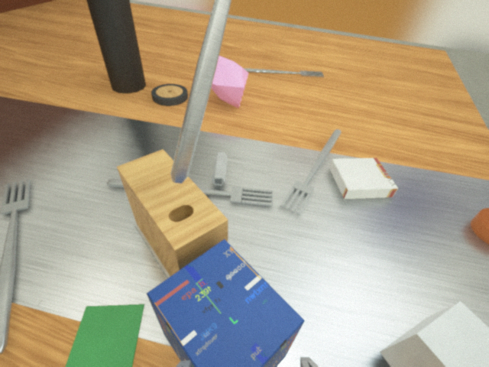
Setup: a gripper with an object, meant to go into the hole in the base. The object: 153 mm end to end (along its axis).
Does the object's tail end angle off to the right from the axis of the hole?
yes
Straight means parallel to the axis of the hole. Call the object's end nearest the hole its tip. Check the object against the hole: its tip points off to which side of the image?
Left
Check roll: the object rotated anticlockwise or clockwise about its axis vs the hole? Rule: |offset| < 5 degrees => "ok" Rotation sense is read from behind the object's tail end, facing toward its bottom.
clockwise
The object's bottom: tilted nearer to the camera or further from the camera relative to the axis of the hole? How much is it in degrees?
nearer, 20 degrees
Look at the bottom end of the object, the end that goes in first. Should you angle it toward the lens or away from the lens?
away
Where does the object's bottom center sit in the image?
[177, 182]
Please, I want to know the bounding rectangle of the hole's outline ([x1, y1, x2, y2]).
[168, 204, 193, 222]
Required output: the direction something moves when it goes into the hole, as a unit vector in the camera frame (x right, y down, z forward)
[-0.05, 0.72, 0.69]
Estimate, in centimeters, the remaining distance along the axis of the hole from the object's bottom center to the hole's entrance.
2.32 cm
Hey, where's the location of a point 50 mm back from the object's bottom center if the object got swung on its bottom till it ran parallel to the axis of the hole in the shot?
[162, 87]
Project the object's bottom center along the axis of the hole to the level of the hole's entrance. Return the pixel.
[182, 211]
